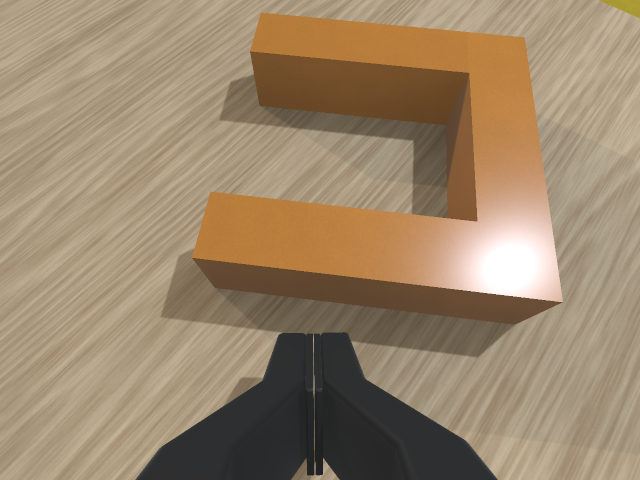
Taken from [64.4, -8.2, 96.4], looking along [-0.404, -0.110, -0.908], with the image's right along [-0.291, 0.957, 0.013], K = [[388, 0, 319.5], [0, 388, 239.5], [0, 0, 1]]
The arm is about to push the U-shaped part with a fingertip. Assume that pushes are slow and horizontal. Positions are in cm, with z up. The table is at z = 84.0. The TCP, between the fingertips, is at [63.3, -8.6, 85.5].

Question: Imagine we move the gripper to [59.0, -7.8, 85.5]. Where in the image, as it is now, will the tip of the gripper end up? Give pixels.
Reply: [379, 237]

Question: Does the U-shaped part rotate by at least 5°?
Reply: No.

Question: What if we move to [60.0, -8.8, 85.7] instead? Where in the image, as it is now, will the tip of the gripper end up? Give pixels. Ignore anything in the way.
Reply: [340, 255]

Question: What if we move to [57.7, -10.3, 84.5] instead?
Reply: [315, 200]
